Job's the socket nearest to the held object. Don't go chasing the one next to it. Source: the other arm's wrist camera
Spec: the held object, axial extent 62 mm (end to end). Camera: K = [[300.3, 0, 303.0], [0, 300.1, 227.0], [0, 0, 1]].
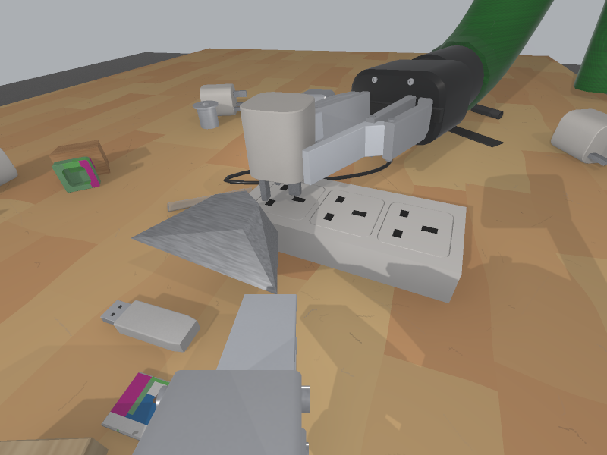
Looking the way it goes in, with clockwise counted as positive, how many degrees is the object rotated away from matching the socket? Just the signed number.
-6

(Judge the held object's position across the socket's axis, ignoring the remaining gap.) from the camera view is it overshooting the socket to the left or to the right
to the left
